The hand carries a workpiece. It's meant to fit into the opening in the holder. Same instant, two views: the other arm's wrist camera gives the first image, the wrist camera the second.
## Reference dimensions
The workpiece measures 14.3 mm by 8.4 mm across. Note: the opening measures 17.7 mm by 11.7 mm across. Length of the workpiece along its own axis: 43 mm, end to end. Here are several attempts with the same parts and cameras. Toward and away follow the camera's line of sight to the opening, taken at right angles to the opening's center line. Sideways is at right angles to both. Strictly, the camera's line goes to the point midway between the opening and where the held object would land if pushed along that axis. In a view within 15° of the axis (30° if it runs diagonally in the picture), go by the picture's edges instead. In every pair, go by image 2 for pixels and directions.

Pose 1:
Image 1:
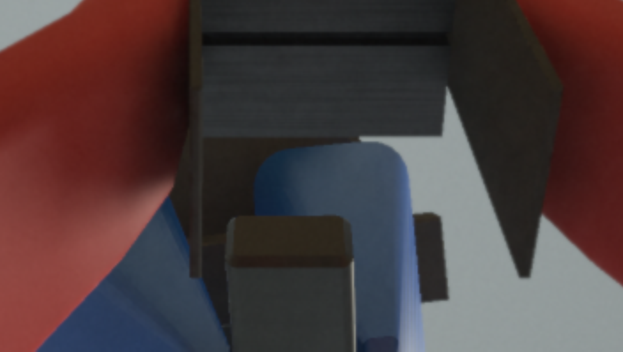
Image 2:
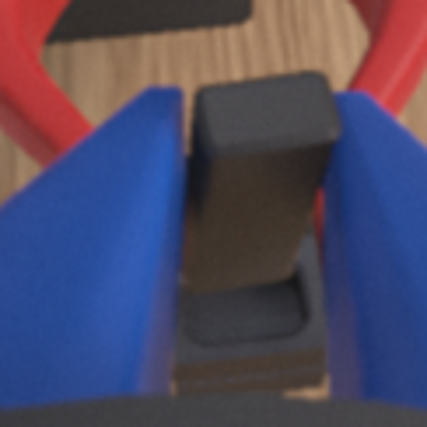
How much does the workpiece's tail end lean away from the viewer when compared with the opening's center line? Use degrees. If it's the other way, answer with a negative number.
-1.5
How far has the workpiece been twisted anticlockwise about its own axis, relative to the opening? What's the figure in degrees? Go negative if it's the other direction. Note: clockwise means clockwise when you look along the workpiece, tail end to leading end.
5.0
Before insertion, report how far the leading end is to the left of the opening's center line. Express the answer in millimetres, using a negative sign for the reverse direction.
1.3
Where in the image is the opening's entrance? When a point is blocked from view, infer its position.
[243, 299]
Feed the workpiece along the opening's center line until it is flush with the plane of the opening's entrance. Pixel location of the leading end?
[234, 311]

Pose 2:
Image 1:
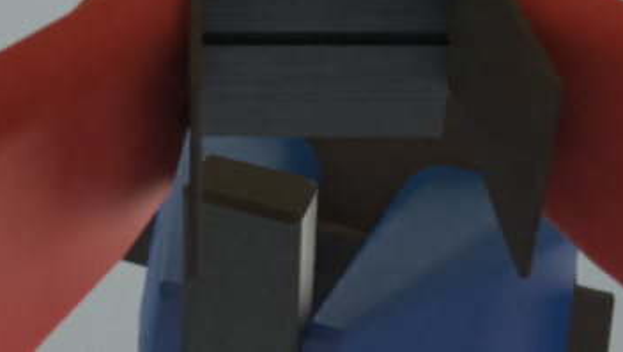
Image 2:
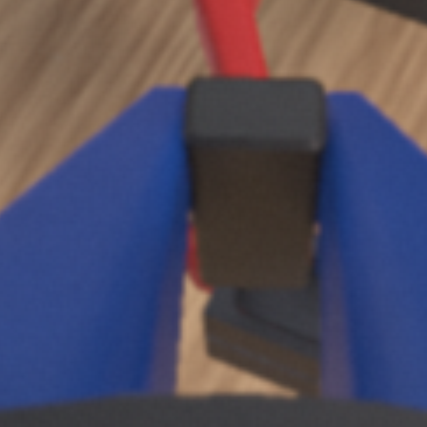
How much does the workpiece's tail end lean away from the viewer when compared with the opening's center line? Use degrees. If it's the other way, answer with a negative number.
0.0
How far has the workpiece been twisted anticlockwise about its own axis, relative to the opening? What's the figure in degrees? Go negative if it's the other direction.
22.2
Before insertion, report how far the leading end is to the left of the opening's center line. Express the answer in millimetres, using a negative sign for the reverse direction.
6.8
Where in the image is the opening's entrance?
[302, 290]
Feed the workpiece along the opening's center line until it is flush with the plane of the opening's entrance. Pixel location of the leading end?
[254, 295]

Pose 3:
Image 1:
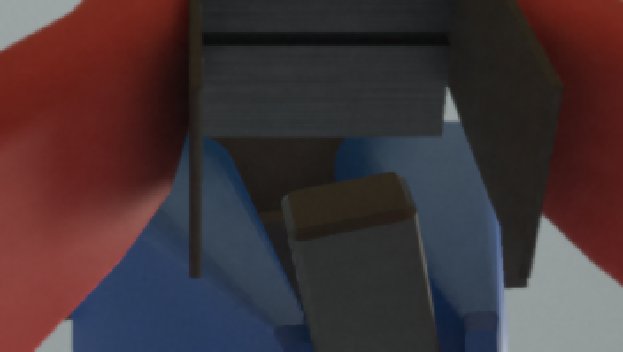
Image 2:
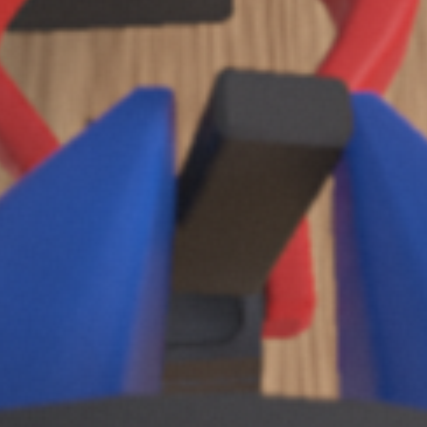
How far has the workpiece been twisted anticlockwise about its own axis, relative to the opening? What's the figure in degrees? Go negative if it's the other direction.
-2.3
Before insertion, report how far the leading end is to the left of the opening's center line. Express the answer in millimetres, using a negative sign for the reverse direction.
-4.5
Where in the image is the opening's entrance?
[175, 302]
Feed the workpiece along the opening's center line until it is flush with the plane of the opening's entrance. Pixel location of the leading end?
[208, 304]

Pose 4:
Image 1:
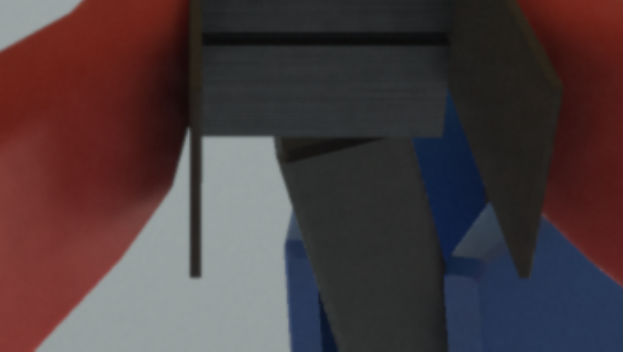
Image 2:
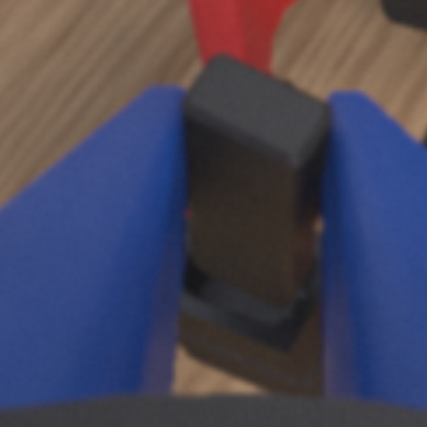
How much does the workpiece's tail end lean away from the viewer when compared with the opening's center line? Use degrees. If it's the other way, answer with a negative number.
-13.2
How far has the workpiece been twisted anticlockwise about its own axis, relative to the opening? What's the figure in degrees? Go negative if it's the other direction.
-0.3
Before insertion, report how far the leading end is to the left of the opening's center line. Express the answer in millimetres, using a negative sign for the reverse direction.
-1.1
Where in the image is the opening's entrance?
[244, 268]
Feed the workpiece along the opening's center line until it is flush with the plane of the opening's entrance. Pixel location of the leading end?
[260, 280]

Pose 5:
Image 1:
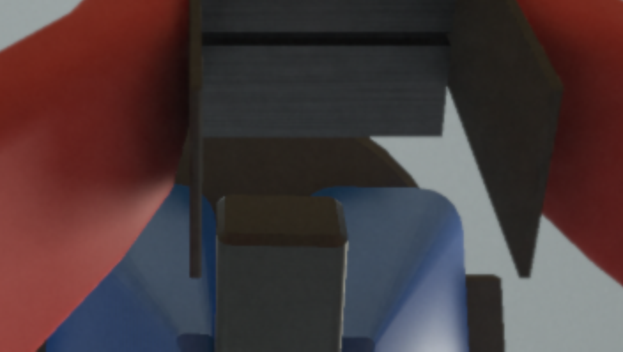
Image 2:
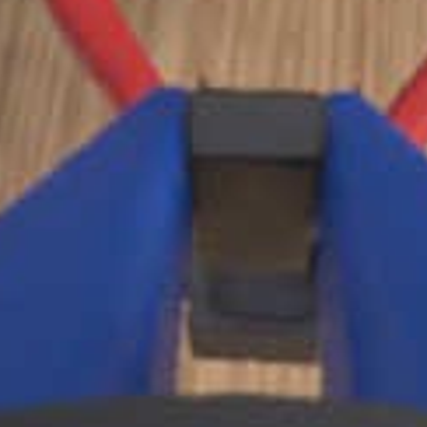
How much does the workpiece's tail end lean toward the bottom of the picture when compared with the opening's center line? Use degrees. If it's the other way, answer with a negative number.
0.0
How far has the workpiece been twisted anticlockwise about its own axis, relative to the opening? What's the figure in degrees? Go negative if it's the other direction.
1.6
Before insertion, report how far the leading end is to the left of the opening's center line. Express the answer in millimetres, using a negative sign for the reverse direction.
2.7
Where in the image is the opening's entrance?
[271, 275]
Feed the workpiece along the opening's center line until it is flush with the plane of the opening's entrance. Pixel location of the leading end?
[252, 275]

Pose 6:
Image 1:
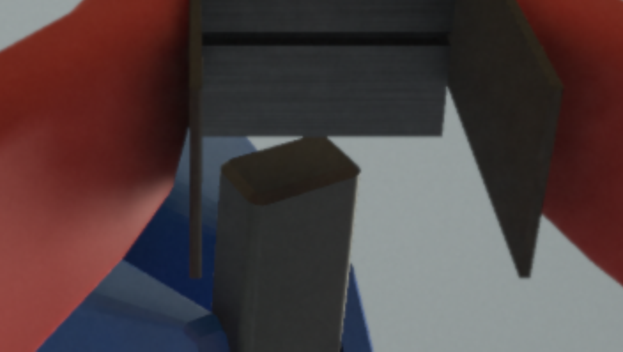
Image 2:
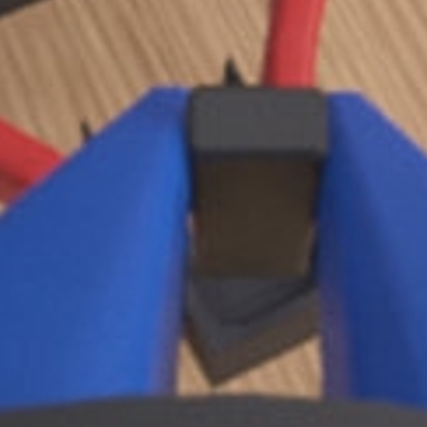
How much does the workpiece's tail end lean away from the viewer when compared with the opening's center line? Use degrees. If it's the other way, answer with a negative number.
-1.4
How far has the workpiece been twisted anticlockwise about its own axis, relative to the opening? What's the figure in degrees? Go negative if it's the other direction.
-28.2
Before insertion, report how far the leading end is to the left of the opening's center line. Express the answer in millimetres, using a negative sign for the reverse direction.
1.4
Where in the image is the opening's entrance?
[260, 265]
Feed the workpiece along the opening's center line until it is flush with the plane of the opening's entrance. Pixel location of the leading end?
[249, 270]
